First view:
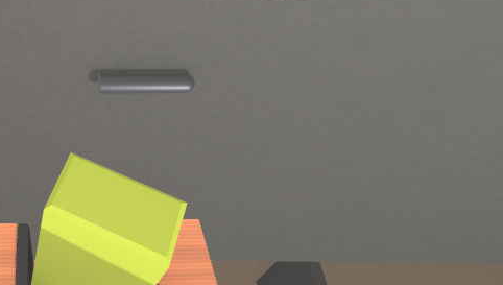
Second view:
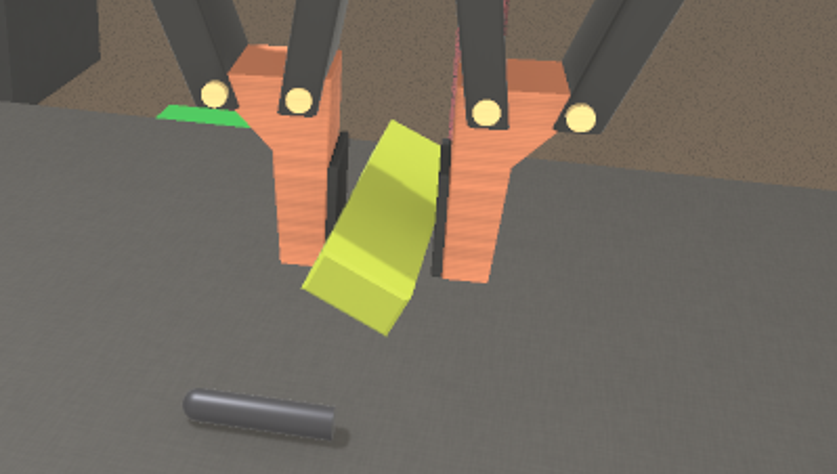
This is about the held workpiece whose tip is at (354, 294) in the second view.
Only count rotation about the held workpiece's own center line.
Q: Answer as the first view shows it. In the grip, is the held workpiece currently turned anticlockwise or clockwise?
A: Clockwise

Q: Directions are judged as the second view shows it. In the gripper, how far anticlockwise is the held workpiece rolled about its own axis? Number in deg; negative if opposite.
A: -25

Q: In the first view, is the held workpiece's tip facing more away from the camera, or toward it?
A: Toward
